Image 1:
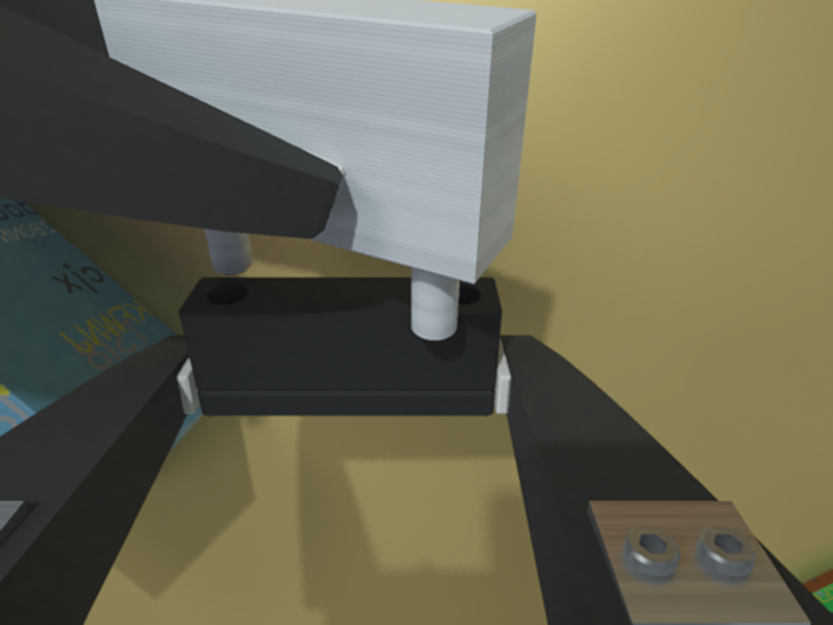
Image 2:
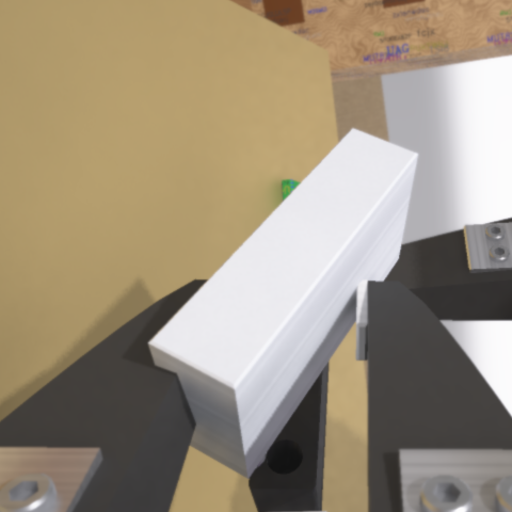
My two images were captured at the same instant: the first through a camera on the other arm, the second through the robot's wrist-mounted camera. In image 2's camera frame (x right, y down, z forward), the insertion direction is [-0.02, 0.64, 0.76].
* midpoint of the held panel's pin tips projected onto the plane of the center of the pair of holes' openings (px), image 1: (326, 301)
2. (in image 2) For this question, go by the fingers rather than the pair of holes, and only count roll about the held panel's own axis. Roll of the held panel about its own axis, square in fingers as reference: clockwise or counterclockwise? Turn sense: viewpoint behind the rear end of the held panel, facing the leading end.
clockwise
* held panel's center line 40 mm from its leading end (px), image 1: (302, 54)
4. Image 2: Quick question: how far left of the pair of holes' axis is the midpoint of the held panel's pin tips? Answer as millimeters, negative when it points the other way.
-1.9
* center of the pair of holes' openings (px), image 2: (292, 369)
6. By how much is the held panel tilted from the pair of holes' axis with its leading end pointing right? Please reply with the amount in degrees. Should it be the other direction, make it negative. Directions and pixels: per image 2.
-4
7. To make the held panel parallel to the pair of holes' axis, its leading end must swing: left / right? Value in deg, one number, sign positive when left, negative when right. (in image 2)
-4
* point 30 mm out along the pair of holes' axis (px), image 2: (280, 286)
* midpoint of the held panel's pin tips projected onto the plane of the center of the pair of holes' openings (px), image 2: (303, 379)
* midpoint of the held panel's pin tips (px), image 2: (302, 377)
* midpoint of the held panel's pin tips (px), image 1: (326, 295)
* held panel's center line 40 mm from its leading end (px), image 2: (304, 258)
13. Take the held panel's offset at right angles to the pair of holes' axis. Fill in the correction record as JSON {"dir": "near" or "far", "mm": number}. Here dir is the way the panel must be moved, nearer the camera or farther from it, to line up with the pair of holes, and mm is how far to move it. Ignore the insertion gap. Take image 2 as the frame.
{"dir": "far", "mm": 3.2}
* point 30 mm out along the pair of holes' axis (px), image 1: (332, 126)
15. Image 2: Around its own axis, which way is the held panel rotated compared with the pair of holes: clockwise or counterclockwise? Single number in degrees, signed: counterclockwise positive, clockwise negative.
-27
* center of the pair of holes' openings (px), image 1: (343, 294)
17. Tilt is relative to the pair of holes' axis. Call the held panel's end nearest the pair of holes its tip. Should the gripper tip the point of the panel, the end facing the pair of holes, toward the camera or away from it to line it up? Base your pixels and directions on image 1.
Toward the camera
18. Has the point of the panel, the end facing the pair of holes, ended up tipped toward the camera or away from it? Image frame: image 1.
Away from it
